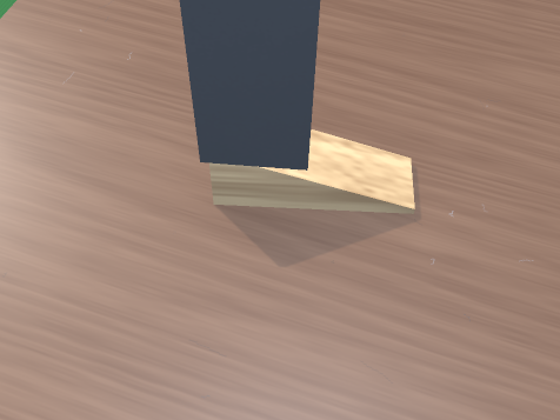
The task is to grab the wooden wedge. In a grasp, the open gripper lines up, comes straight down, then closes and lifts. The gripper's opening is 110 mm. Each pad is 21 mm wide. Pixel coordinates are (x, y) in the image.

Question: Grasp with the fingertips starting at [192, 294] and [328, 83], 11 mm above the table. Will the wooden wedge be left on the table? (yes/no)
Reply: no
